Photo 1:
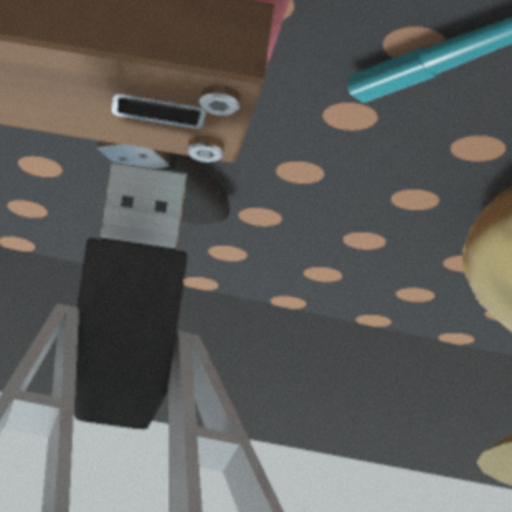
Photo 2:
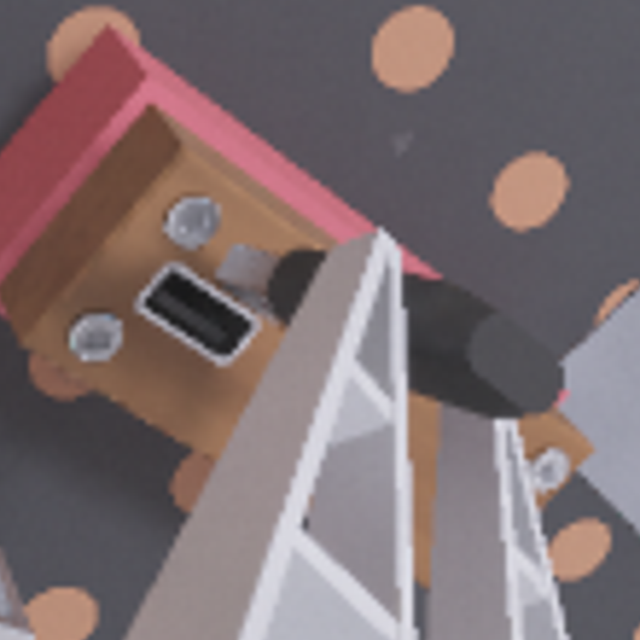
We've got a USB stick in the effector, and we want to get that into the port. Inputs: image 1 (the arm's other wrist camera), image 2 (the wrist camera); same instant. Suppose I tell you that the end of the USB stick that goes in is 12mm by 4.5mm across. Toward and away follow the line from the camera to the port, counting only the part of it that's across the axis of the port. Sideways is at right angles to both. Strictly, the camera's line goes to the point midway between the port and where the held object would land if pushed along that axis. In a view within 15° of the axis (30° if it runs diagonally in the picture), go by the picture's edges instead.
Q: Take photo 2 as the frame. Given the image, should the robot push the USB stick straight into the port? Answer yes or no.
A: No. Swing the USB stick's rear end 19° left and 7° to the far side, pivoting on its tip. Move the USB stick 6.9 mm left and 2.2 mm to the far side. Then push it straight in.
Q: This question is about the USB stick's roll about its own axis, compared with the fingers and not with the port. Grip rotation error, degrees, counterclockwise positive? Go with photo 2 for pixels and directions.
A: +9°
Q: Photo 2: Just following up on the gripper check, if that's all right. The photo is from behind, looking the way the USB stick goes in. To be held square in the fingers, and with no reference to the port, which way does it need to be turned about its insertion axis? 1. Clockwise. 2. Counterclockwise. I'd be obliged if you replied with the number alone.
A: 1
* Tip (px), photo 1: [148, 168]
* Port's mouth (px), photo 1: [158, 111]
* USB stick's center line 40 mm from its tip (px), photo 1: [112, 418]
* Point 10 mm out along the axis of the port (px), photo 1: [149, 170]
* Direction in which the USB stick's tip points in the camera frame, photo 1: [0.14, -0.99, -0.05]
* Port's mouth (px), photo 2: [199, 314]
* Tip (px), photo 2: [262, 290]
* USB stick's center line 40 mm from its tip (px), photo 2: [512, 363]
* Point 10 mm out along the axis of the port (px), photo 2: [229, 360]
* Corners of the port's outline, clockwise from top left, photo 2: [171, 266], [256, 324], [225, 361], [139, 304]
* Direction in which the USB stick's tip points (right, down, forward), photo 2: [-0.62, -0.15, 0.77]
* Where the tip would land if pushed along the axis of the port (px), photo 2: [242, 263]
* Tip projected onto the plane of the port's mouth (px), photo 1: [154, 133]
